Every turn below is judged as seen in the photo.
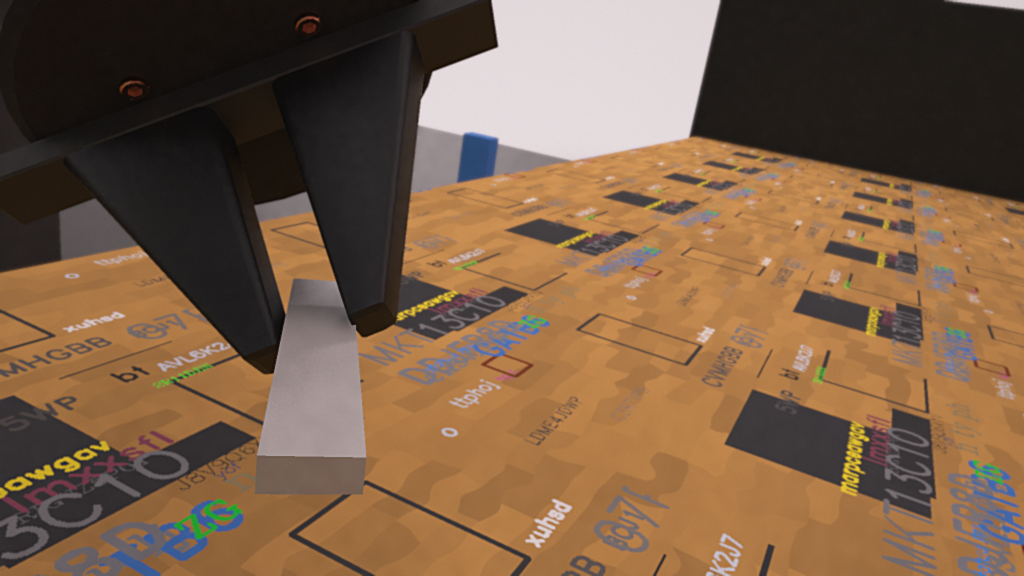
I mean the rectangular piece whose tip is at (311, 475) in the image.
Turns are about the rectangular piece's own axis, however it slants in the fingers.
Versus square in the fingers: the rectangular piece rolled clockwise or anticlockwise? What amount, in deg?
28° clockwise
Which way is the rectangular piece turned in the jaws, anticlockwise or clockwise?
clockwise
